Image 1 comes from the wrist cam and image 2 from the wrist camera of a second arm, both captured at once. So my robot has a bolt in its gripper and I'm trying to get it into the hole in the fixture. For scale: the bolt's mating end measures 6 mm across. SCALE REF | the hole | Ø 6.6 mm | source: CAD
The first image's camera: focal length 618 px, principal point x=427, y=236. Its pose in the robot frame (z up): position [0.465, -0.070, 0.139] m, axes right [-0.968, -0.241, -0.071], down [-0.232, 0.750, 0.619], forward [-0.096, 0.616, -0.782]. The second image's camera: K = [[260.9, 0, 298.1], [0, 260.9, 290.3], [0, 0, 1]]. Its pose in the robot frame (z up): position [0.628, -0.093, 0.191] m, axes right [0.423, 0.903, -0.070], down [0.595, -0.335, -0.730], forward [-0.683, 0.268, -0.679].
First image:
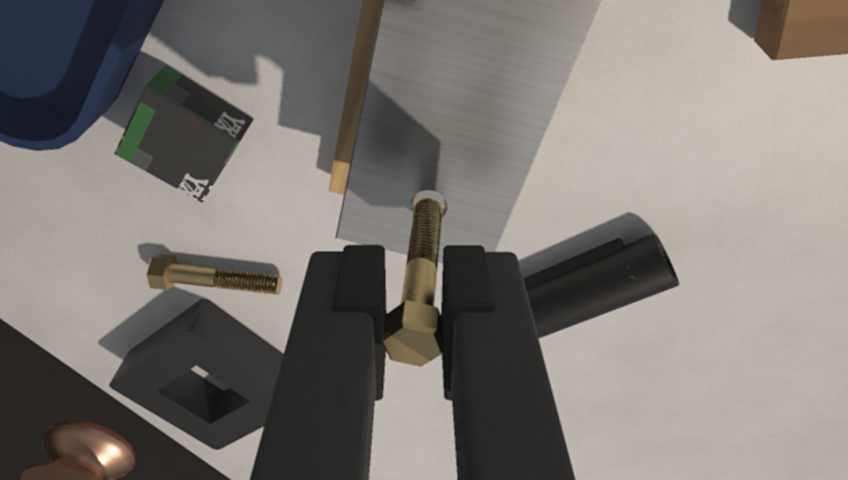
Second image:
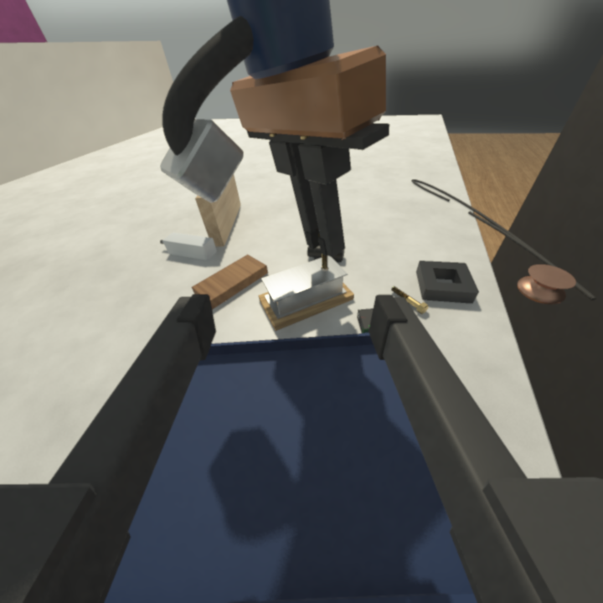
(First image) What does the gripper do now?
It's lined up and straight, so slide it straight in.
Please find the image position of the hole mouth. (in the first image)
x=428, y=206
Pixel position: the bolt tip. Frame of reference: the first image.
x=428, y=209
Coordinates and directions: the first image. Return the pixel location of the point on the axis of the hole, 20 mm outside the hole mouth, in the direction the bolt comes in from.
x=421, y=269
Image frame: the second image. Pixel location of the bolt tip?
x=324, y=267
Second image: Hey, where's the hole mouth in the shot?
x=324, y=268
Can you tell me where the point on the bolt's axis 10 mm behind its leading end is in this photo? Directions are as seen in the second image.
x=324, y=259
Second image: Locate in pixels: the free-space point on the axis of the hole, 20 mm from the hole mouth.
x=324, y=251
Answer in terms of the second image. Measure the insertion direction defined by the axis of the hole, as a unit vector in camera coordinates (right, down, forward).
[0.07, 0.73, 0.68]
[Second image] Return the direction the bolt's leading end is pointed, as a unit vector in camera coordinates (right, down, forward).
[0.07, 0.73, 0.68]
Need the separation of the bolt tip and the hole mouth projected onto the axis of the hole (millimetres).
1.0 mm
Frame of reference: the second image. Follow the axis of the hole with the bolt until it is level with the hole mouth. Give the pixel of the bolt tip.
x=324, y=268
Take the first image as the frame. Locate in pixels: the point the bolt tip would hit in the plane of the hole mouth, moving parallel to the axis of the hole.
x=428, y=206
